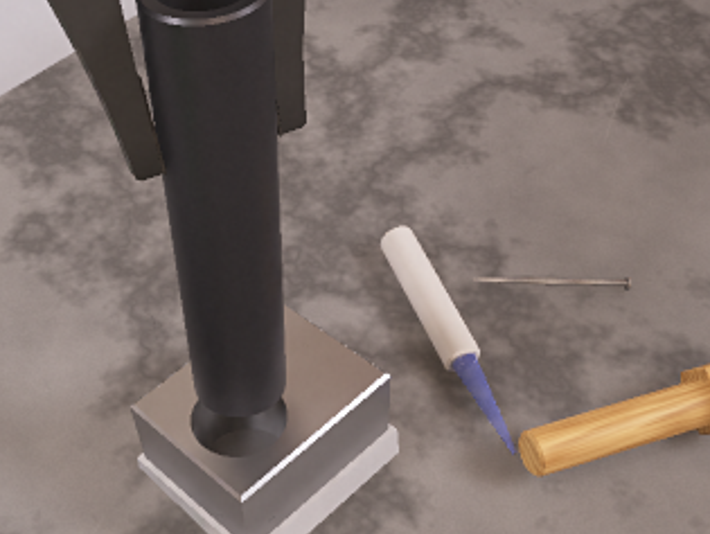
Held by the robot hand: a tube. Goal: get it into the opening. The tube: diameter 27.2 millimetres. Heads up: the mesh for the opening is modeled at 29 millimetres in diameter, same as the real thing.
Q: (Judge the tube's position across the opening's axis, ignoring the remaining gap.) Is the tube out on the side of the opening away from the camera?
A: Yes
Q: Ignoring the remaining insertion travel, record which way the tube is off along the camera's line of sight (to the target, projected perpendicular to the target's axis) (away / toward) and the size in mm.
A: Away, 5 mm
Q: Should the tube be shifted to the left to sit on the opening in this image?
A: Yes
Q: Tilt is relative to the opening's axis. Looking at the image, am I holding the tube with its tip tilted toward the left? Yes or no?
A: Yes
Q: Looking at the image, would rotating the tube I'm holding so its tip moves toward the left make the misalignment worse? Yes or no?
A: Yes
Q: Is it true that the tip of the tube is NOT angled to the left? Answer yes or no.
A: no
